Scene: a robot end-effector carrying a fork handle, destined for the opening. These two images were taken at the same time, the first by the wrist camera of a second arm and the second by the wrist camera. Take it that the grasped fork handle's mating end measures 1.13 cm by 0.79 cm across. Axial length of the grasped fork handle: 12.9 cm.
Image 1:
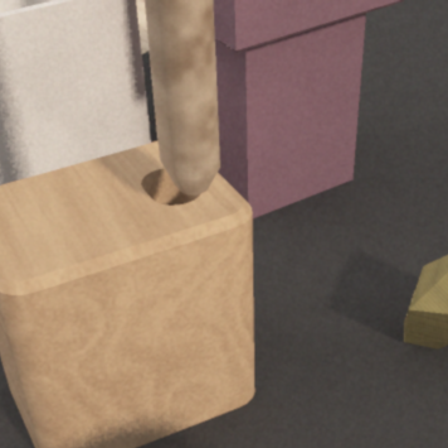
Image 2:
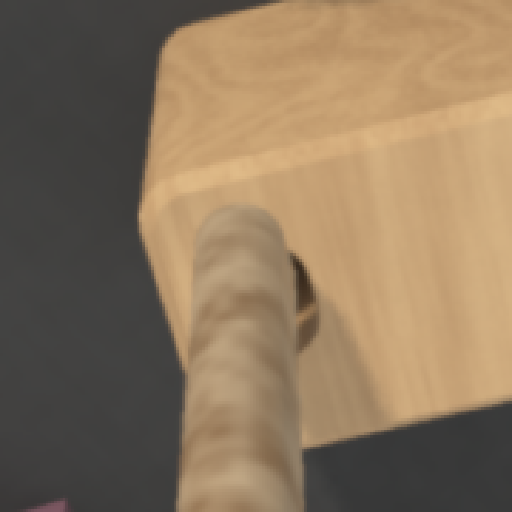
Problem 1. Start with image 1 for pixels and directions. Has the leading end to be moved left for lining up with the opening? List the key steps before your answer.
Leading end at [191, 183], opening at [171, 186]
Gap along the axis ≈ 5.4 mm
Pushed straight in, it lands at [193, 212]
Its miss has a component of 19.6 px right
Scale that way ≈ 6.02 px/mm
Offset = 19.6 / 6.02 = 3.3 mm
=> yes

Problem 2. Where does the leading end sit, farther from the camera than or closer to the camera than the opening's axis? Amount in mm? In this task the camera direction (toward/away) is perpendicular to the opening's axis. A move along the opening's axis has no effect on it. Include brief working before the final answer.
Image 1: leading end at [191, 183], opening at [171, 186]
Image 2: leading end at [245, 241], opening at [268, 302]
Let g be the gap along the axis, d the offset away from image 1's camera, and s the offset to the right in image 1
s ≈ 3.3 mm
In image 1 it looks 0.1 mm out along the axis: 0.86 g + 0.52 d - 0.01 s = 0.1
In image 2 it looks -5.6 mm out along the axis: 0.46 g + 0.88 d - 0.13 s = -5.6
Solving: g = 5.4 mm, d = -8.7 mm
=> closer, 8.7 mm
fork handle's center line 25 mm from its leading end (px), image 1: [180, 25]
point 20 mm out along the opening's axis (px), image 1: [161, 73]
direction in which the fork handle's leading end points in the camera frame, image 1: [0.06, 0.74, 0.67]
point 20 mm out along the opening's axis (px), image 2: [269, 411]
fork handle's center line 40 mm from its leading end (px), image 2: [242, 484]
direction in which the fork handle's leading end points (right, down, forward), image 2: [-0.02, -0.35, 0.94]
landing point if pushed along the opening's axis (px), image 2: [245, 216]

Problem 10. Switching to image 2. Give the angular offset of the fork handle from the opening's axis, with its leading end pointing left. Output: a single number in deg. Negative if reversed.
0

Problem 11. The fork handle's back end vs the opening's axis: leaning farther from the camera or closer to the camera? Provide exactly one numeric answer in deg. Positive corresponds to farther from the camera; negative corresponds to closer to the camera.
0

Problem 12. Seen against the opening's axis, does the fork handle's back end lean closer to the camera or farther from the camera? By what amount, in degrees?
0°
